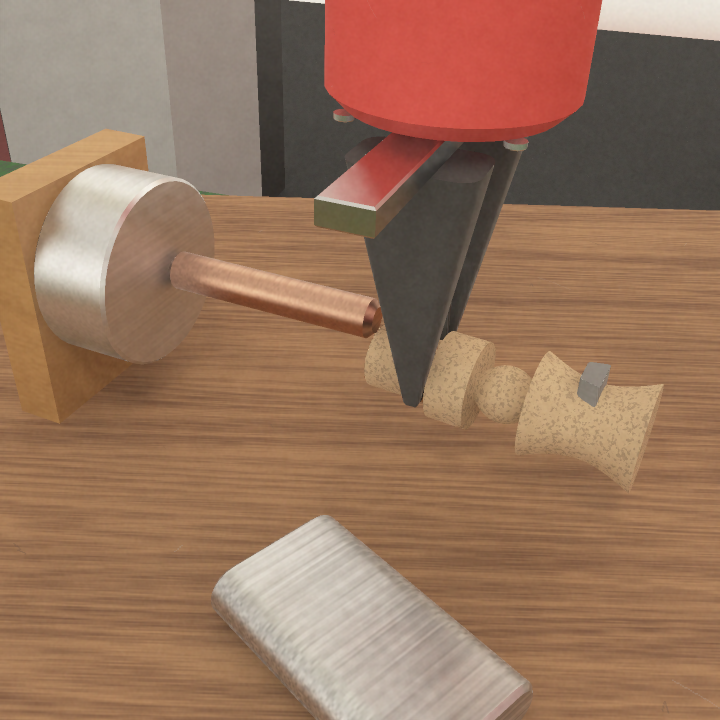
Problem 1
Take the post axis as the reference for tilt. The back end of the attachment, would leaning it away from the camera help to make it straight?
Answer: Yes

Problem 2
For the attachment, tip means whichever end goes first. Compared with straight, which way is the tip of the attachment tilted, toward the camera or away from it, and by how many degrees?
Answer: Away from the camera, 3°

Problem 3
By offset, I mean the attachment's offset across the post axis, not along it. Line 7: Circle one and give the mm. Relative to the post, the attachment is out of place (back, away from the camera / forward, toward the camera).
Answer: Back, away from the camera, 6.5 mm

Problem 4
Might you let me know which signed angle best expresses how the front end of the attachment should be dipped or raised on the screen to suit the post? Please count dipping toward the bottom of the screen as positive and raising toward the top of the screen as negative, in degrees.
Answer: +2°

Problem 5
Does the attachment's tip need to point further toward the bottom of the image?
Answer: Yes

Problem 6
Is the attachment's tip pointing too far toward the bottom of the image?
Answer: No

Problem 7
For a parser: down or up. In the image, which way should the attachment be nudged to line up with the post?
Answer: up

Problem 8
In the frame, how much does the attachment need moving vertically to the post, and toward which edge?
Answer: 9.2 mm, toward the top edge
